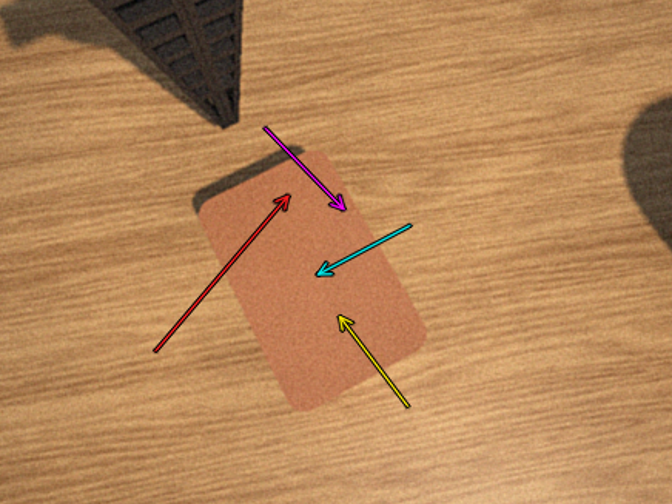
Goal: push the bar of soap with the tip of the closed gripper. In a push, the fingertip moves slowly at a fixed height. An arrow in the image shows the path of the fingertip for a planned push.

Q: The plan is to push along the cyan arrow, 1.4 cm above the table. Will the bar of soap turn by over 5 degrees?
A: No.
